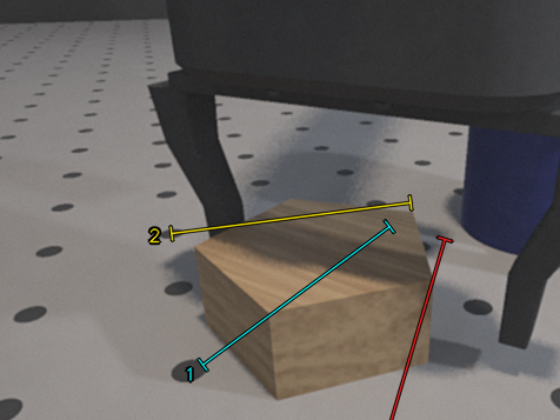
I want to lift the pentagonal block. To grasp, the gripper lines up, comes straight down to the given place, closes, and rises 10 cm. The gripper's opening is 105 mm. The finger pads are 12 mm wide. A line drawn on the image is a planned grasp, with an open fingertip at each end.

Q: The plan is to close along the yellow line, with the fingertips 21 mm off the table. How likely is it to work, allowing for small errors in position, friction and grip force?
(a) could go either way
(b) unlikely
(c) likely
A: b
